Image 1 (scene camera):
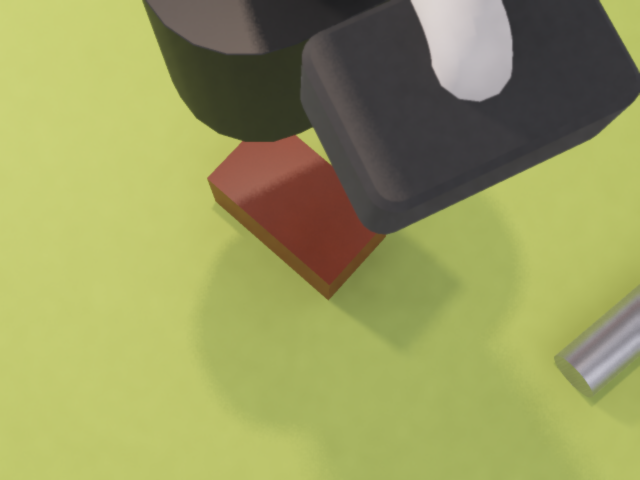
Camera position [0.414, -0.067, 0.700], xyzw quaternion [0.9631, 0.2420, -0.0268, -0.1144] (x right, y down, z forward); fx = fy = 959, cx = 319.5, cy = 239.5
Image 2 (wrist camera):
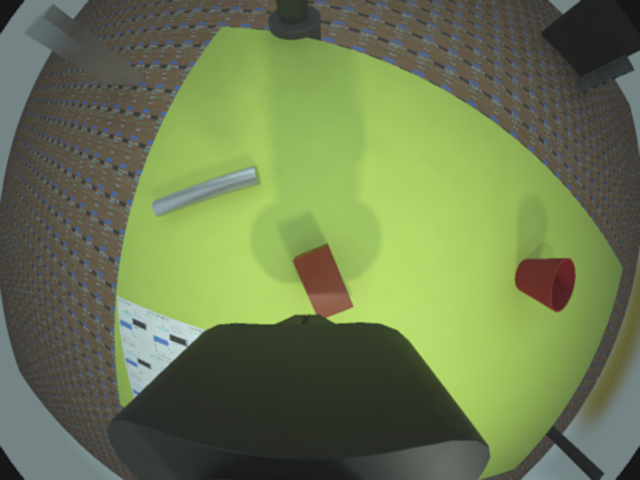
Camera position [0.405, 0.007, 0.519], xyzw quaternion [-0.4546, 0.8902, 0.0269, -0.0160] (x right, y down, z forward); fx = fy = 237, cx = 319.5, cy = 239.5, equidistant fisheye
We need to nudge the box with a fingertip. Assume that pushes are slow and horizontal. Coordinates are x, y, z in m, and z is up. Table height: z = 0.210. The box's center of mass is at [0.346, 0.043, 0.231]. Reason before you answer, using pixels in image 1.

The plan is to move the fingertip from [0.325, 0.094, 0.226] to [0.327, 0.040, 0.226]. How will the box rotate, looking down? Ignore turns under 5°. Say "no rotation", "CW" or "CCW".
Center of mass: [299, 208]
Path: [312, 109] to [264, 199]
Looking along the push, its line passes 0.019 m right of the center of mass.
Pushing on the right turns it counterclockwise.
Answer: CCW
